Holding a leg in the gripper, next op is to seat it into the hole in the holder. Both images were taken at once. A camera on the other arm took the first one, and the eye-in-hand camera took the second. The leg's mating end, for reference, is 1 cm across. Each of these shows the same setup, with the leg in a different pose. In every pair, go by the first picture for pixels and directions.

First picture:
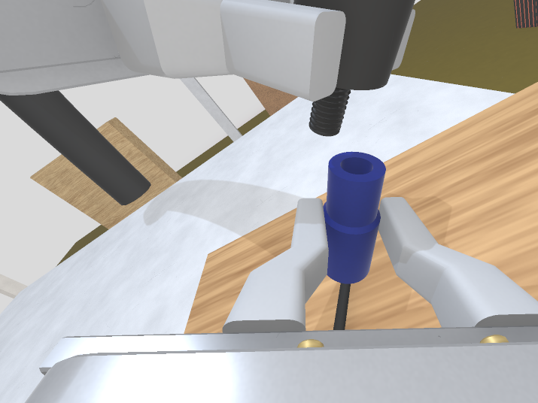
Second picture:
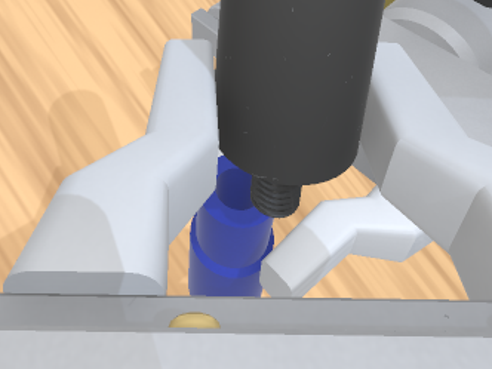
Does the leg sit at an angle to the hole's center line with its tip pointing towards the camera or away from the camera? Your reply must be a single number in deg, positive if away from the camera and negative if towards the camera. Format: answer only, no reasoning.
6

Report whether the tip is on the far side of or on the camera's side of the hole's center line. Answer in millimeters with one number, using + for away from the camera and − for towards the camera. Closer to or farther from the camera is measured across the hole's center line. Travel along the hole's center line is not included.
0.2

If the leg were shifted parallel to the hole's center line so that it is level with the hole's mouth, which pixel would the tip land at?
[323, 162]

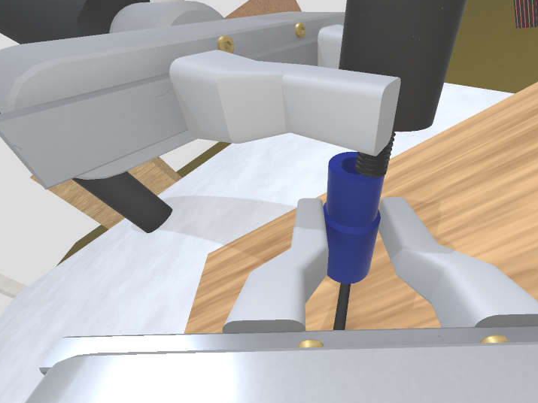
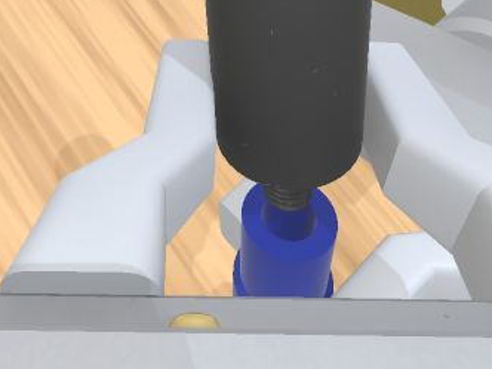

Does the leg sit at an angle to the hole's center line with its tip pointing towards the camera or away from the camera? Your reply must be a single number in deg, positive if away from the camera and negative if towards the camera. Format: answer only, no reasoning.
-4

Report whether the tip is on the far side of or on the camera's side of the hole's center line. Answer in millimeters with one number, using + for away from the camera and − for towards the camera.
-2.5

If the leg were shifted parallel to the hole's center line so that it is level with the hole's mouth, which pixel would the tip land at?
[370, 171]

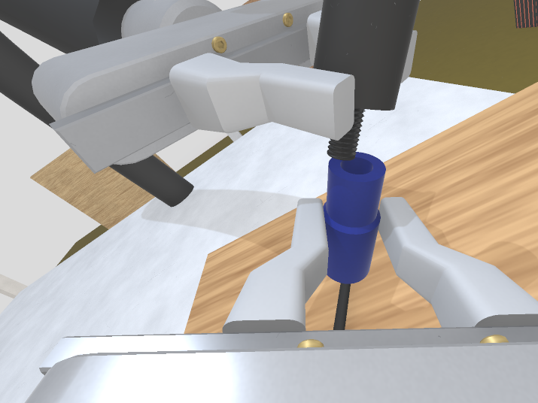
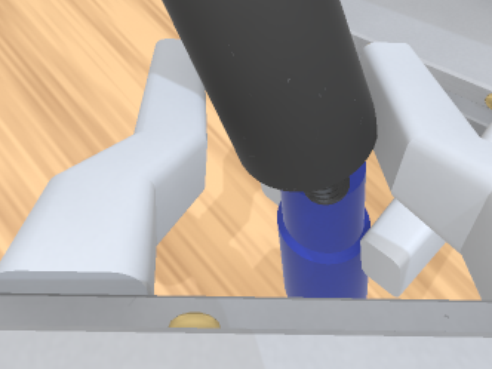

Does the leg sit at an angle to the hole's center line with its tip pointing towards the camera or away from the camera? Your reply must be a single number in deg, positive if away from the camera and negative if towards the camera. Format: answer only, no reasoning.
-12

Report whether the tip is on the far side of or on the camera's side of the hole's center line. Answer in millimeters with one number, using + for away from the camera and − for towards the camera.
3.4

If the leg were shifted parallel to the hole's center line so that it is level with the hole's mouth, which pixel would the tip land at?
[340, 158]

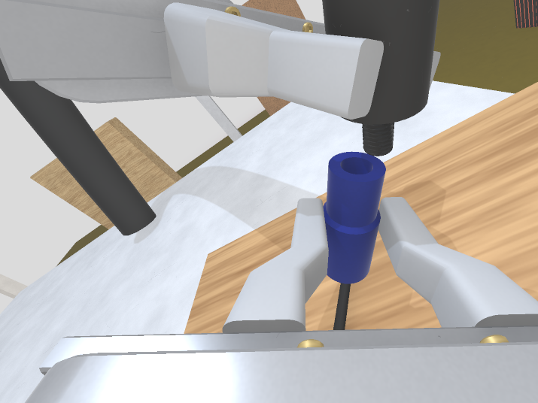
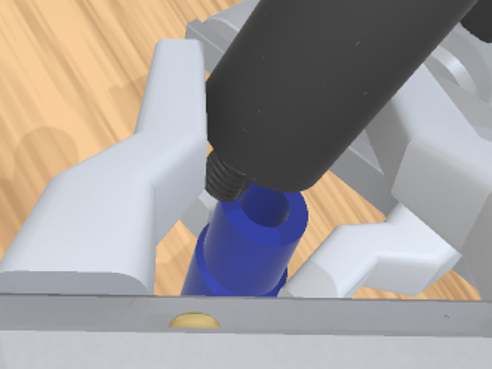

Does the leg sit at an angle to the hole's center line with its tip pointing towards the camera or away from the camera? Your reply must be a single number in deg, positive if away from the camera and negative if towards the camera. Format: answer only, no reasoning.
11

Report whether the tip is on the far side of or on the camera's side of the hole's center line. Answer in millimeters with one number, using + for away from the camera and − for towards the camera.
8.1

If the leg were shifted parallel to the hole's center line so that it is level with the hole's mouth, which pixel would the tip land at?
[376, 155]
